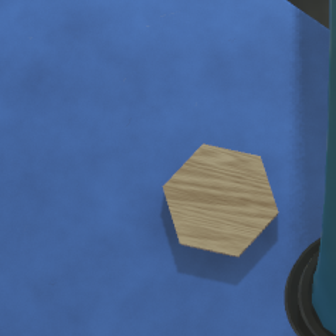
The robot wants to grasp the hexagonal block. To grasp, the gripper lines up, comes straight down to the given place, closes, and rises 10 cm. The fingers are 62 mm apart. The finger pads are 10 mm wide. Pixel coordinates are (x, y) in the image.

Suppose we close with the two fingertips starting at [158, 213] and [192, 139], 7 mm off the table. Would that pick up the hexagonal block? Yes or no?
No
